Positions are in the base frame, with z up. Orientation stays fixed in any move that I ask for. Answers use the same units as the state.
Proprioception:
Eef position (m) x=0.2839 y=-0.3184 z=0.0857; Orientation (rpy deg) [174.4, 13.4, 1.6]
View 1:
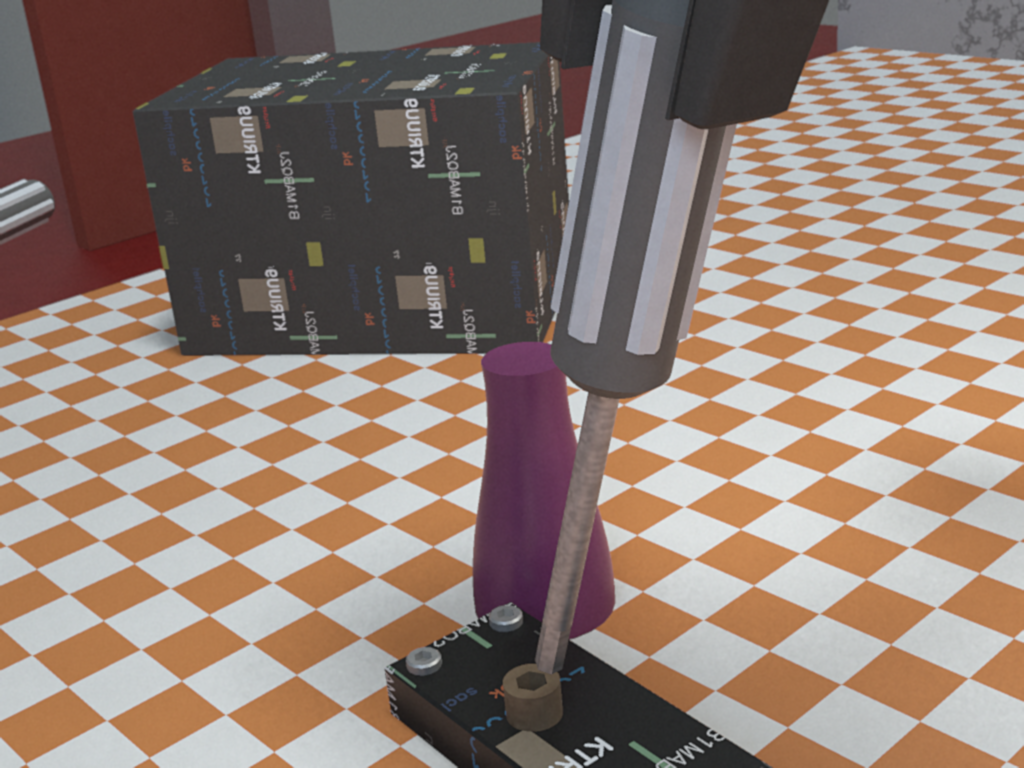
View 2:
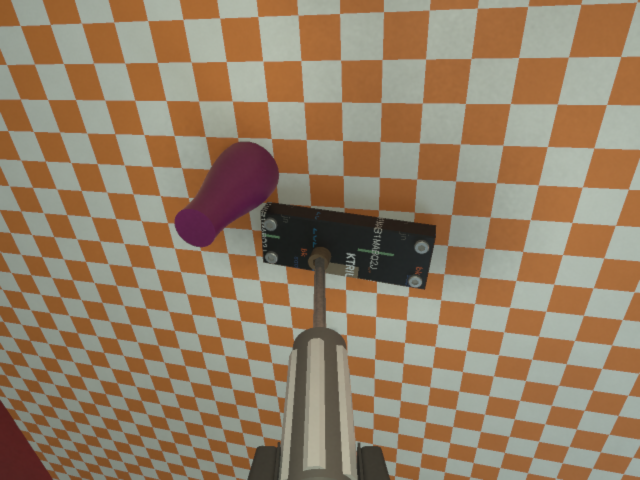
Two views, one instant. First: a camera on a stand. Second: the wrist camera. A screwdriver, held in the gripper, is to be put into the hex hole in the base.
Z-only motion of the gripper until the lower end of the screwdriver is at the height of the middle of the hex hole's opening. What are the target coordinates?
x=0.2839 y=-0.3184 z=0.0834

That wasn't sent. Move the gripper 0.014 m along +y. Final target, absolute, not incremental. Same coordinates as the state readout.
x=0.2839 y=-0.3044 z=0.0857
